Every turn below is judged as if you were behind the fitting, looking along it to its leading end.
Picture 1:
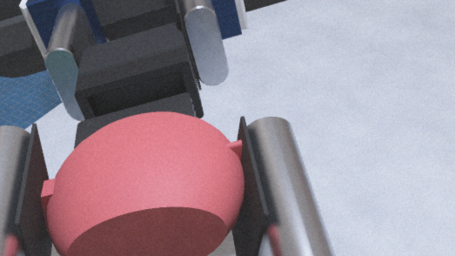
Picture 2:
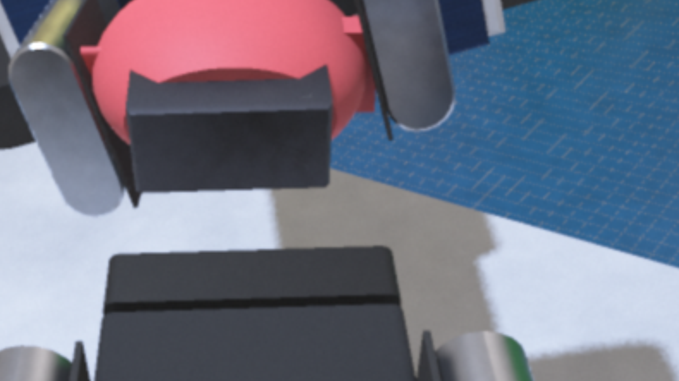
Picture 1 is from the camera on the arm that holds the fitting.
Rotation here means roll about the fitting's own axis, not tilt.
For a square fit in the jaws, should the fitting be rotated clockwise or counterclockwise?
clockwise
